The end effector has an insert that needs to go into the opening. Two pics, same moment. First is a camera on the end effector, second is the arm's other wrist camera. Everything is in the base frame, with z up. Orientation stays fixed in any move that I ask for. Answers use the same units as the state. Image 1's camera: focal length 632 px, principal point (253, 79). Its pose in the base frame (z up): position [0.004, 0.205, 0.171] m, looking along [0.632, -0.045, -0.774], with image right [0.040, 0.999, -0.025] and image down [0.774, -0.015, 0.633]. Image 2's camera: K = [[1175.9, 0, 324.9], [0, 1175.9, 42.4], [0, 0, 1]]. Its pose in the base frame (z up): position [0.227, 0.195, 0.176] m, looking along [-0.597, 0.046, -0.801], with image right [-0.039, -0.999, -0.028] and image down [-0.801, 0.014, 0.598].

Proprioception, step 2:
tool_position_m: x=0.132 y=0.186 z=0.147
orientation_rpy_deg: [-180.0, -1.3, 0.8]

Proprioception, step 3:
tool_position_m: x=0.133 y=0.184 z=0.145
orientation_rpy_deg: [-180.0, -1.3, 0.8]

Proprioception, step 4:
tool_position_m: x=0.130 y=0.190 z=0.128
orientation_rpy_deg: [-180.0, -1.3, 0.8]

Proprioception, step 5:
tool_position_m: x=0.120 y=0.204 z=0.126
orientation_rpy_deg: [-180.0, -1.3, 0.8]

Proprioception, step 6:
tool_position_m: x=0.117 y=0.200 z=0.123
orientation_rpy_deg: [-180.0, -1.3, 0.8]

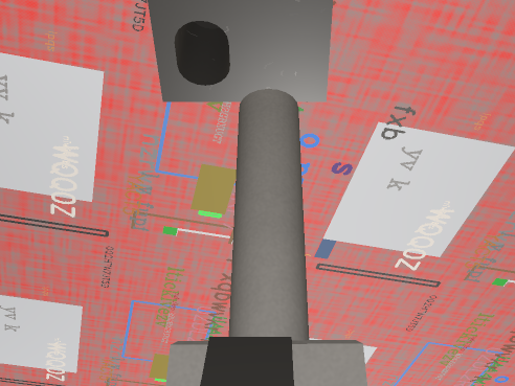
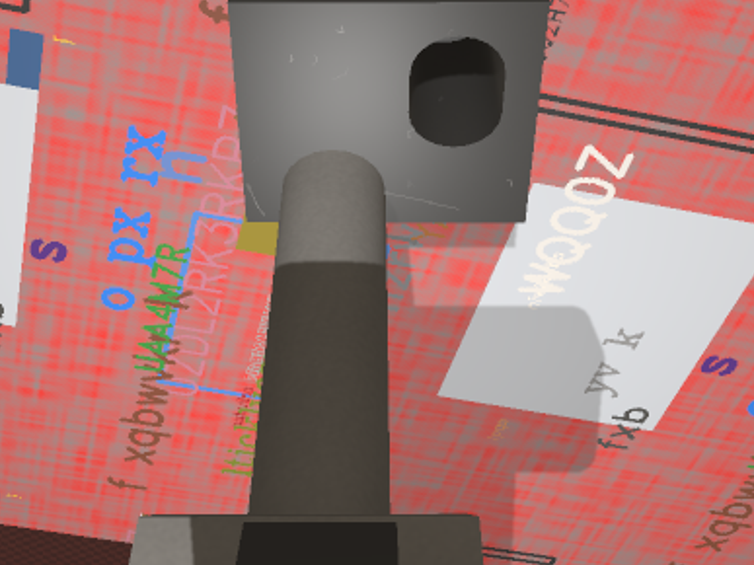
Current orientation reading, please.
[-180.0, -1.3, 0.8]

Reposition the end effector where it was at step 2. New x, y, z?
x=0.132 y=0.186 z=0.147

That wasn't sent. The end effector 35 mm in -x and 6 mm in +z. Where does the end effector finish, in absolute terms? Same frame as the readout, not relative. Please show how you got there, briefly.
Now at x=0.117 y=0.200 z=0.123
Move by x=-0.035 y=0.000 z=0.006
x: 0.117 - 0.035 = 0.082
y: 0.200 + 0.000 = 0.200
z: 0.123 + 0.006 = 0.129
Answer: x=0.082 y=0.200 z=0.129

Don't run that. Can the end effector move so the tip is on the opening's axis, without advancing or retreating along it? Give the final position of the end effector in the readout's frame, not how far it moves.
x=0.117 y=0.181 z=0.123
